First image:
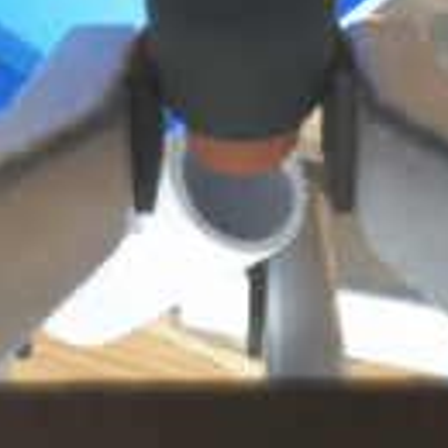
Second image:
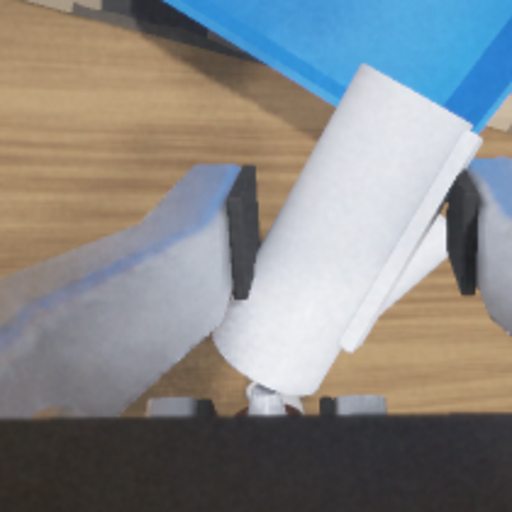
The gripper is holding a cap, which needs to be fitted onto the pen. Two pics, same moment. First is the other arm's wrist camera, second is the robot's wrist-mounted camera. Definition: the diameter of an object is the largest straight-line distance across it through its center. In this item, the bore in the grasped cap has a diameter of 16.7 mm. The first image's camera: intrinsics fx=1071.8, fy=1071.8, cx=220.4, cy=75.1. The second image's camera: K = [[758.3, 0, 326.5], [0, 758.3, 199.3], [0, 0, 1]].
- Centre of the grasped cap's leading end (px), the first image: (240, 178)
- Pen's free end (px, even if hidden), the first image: (243, 154)
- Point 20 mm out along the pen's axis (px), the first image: (244, 229)
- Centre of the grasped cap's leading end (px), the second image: (265, 359)
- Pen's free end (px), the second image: (265, 389)
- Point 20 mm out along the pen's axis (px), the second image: (258, 283)
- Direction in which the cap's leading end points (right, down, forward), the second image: [-0.49, 0.86, 0.17]
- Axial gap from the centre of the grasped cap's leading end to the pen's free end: 0.6 cm
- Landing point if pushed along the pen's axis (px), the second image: (267, 389)
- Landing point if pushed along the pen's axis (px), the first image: (240, 154)
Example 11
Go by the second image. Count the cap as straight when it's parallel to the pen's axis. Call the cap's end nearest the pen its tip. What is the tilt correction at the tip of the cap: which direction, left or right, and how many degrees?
Right, 31°
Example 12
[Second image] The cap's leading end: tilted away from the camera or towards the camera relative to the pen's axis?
Towards
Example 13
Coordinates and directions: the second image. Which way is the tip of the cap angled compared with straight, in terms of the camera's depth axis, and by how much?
Toward the camera, 3°
